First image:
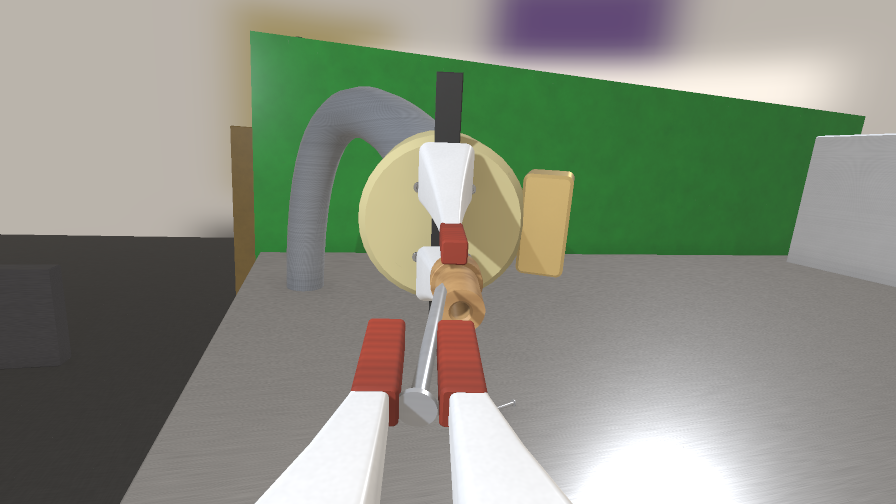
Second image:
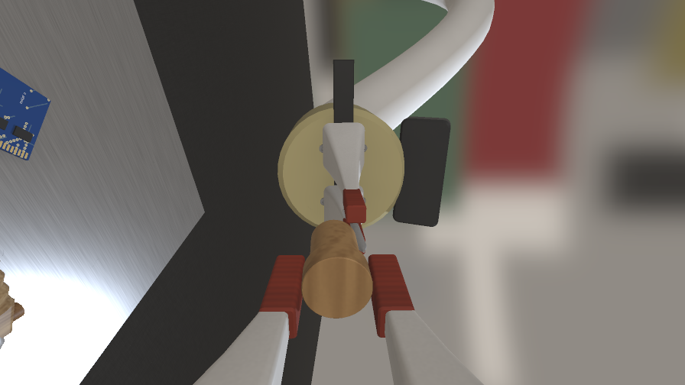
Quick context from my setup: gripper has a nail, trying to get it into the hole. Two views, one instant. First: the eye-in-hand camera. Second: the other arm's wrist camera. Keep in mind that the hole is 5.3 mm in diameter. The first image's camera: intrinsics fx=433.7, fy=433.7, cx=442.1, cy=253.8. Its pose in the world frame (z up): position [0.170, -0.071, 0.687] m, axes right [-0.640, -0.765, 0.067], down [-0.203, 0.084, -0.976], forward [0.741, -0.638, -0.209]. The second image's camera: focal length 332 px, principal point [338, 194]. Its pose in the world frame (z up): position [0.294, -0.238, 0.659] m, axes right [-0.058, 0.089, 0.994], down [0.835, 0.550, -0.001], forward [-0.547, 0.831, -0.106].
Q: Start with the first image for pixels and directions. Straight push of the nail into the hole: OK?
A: No. Swing the nail's tail end 7° right, pivoting on its tip. Move the nail 4.0 mm right and 10.2 mm away from the camera. Then guide it straight in.
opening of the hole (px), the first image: [460, 312]
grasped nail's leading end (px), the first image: [442, 283]
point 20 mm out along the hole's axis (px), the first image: [466, 353]
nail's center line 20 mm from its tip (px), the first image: [434, 322]
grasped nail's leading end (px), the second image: [363, 252]
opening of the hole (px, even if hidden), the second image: [333, 240]
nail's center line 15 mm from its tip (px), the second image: [358, 236]
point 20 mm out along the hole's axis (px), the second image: [331, 214]
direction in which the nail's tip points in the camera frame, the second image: [0.06, 0.21, -0.98]
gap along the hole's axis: 2.4 mm
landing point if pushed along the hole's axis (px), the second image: [364, 255]
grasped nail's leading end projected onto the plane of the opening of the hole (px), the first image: [442, 279]
